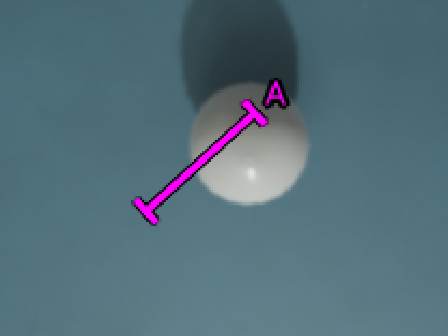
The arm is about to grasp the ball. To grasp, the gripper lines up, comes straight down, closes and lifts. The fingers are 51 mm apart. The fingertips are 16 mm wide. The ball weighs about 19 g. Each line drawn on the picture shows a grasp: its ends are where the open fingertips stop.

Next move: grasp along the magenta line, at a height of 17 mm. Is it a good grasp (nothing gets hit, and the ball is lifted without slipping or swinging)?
No.
